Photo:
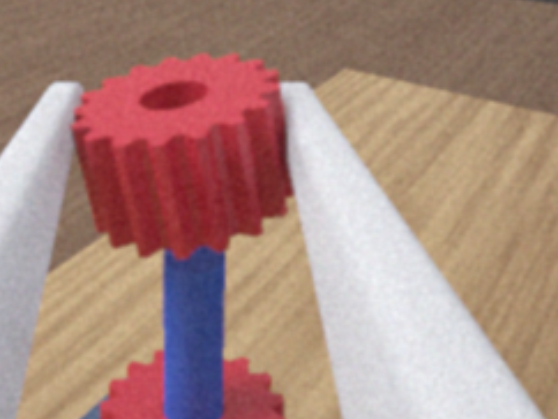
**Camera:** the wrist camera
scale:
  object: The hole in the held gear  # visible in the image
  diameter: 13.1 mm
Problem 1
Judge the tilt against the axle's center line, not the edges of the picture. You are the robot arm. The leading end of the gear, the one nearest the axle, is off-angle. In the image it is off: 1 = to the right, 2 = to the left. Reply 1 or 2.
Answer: 1
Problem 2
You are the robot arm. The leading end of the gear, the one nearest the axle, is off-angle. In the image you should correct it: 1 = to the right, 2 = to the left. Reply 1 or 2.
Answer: 2
